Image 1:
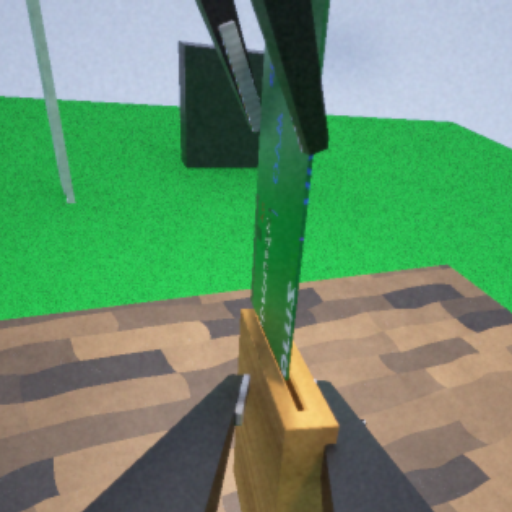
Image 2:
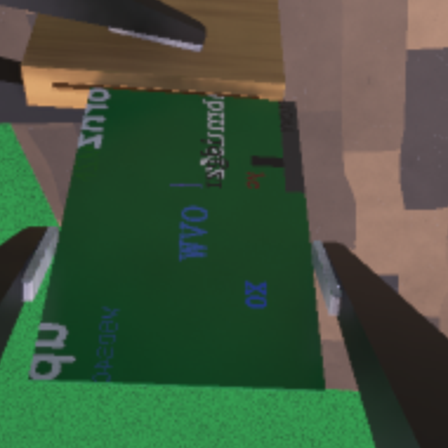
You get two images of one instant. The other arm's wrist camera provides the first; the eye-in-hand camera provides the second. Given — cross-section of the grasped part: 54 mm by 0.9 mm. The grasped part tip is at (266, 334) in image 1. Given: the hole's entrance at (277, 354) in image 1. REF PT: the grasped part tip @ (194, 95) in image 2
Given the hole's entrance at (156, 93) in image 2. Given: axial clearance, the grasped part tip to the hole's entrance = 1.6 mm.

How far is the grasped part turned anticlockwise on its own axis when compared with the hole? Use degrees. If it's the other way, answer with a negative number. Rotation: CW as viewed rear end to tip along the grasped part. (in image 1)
0

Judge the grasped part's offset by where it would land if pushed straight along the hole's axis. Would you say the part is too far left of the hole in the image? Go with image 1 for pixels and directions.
Yes

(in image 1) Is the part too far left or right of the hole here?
left

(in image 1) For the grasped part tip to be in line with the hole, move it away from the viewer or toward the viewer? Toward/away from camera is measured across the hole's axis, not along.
Toward

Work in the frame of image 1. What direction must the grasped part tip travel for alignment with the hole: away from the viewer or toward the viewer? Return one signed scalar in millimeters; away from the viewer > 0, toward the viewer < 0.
-9.3

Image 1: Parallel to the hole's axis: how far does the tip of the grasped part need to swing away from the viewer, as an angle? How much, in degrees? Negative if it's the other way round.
0

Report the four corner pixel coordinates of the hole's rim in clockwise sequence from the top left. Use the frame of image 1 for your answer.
(257, 316), (263, 316), (304, 407), (297, 408)

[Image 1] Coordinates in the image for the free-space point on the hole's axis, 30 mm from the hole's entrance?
(287, 246)

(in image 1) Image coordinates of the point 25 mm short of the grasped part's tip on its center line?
(273, 248)

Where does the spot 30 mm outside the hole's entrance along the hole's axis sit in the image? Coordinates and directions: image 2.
(148, 171)

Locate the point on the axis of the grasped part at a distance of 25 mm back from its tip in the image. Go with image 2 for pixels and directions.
(190, 159)

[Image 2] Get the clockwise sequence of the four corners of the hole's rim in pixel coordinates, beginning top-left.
(53, 83), (257, 97), (256, 102), (54, 89)

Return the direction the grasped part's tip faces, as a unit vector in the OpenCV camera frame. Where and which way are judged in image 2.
[-0.01, -0.77, 0.64]

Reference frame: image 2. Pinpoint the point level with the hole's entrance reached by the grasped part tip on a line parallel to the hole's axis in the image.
(194, 91)

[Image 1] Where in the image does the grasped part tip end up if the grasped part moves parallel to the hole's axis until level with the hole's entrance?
(266, 339)

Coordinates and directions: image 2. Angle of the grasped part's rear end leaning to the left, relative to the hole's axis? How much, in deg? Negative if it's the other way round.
0
